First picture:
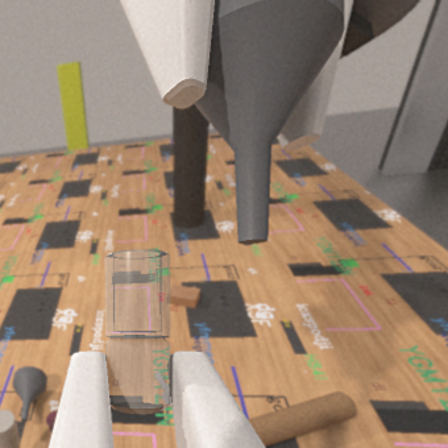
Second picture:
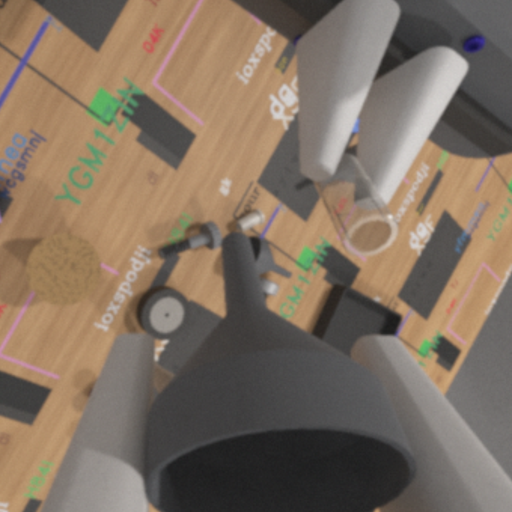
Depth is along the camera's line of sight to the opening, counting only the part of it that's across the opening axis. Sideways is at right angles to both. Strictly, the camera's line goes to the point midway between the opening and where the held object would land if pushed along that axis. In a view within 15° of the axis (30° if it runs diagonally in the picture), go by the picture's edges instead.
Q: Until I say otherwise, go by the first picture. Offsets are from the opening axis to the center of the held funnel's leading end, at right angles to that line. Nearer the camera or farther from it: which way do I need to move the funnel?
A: Nearer the camera.
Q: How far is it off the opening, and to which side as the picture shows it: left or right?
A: 23.7 mm to the right
